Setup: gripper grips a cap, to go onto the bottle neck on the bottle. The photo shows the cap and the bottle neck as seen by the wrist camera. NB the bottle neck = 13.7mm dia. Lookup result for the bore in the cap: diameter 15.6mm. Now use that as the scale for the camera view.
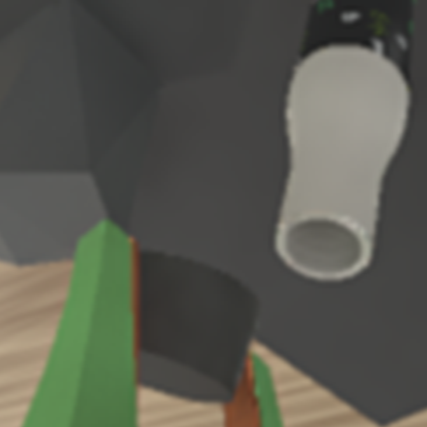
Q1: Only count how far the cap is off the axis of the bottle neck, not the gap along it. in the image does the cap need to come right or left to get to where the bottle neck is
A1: right

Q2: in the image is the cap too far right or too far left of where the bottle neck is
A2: too far left

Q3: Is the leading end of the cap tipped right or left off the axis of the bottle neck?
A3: Right

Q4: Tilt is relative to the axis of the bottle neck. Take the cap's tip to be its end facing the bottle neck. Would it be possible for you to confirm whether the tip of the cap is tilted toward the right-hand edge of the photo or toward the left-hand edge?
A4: It is tilted toward the right-hand edge.

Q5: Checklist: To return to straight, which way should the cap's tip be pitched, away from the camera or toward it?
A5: The tip should be pitched 19.8° away from the camera.

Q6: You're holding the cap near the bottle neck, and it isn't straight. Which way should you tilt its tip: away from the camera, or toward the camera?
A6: away
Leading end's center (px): (188, 285)
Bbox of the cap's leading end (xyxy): [116, 249, 262, 317]
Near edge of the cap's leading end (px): (188, 257)
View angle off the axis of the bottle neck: 46.7°
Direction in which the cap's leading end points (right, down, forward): [0.33, -0.87, 0.38]
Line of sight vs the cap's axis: 71.2°
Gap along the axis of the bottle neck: 12.0 mm
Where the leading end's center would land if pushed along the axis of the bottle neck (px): (208, 222)
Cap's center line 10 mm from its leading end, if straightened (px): (170, 344)
